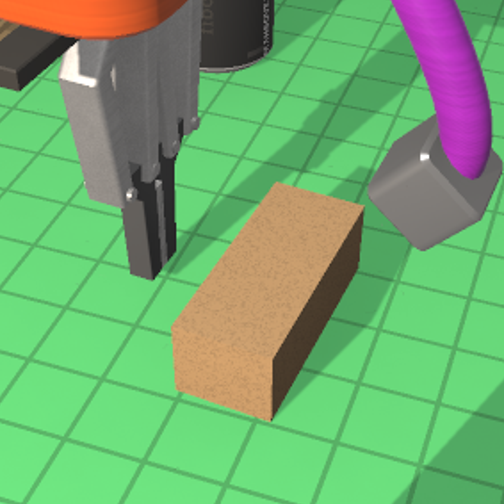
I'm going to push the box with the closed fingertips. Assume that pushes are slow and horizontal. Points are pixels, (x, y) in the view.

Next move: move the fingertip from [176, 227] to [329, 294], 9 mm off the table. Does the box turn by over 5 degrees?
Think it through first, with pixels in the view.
In the view, it goes mostly right.
The center of mass is at [273, 294]. Projected to the push's height, it's at [273, 306].
The push's line passes above the center of mass.
Pushing right, above the center of mass, turns it clockwise.
Answer: Yes.
